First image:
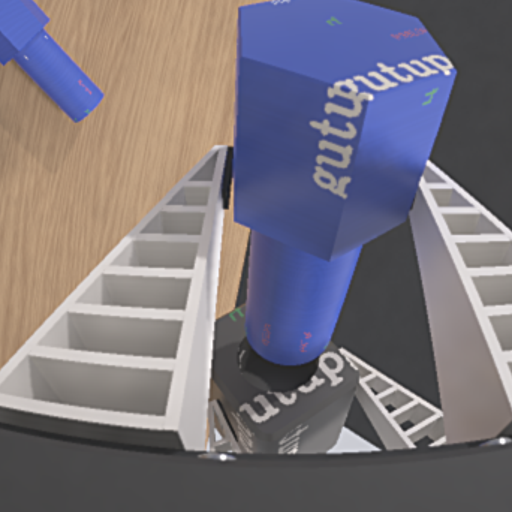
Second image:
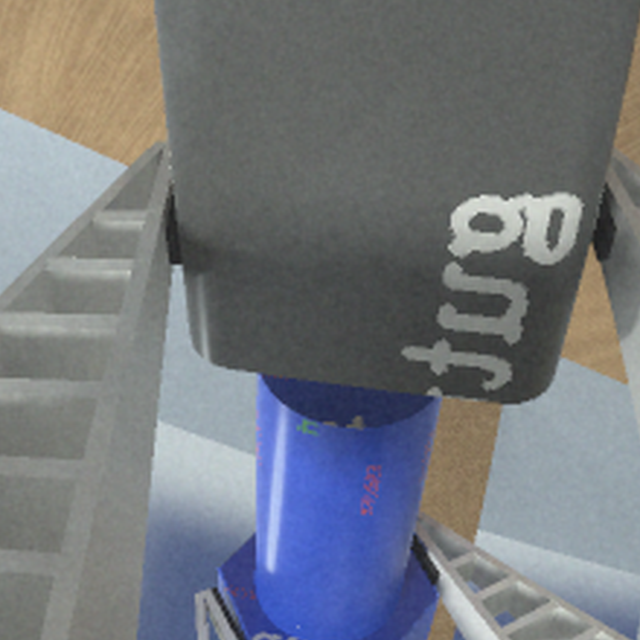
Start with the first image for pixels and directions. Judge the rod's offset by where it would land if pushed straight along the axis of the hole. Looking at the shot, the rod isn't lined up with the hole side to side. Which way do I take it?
Left
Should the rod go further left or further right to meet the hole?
left
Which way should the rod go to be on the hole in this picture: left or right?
left
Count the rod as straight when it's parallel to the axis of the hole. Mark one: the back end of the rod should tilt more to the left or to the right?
left
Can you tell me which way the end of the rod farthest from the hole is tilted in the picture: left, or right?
Right
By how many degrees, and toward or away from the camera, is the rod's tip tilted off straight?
3 degrees, away from the camera.
